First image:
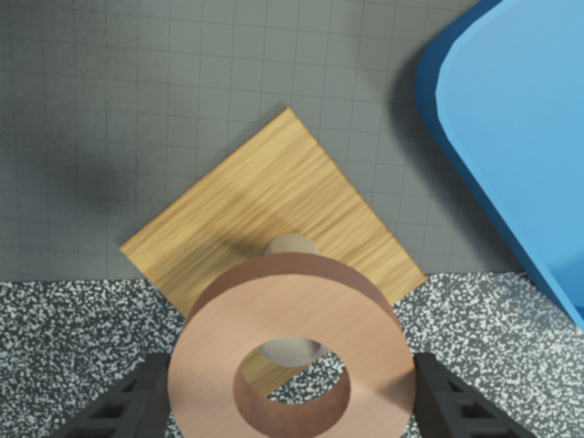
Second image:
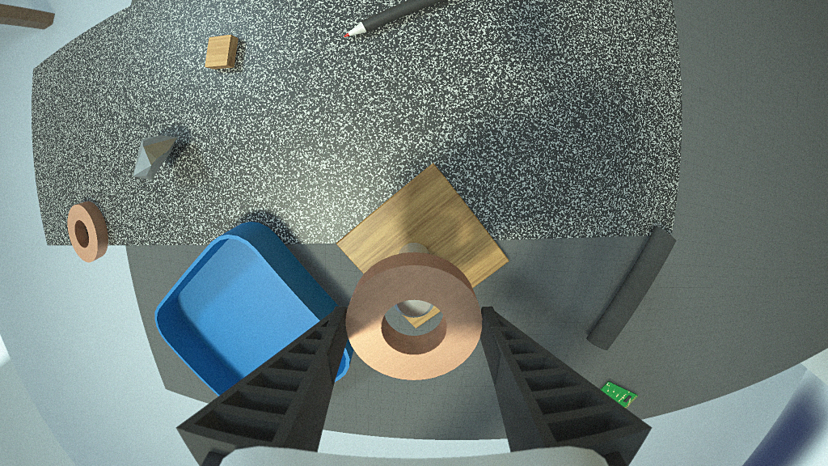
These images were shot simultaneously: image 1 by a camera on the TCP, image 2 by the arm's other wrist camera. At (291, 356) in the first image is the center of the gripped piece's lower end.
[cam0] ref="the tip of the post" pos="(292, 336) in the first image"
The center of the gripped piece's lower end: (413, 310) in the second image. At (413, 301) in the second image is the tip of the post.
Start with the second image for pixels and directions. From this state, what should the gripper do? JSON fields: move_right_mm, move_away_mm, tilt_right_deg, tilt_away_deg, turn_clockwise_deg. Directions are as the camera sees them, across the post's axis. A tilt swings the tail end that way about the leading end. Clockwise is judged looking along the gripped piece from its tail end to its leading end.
{"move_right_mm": 0.0, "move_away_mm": 0.4, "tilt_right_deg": 0, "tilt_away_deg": 0, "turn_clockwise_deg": 0}
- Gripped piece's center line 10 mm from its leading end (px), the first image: (291, 378)
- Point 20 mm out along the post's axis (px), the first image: (292, 376)
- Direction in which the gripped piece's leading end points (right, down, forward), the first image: [0.00, -0.28, 0.96]
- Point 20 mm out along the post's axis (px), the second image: (413, 323)
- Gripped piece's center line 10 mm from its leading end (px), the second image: (413, 322)
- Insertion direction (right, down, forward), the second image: [0.00, -0.28, 0.96]
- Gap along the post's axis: 10.1 mm
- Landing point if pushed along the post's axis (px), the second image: (413, 300)
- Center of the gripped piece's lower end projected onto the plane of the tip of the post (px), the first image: (291, 338)
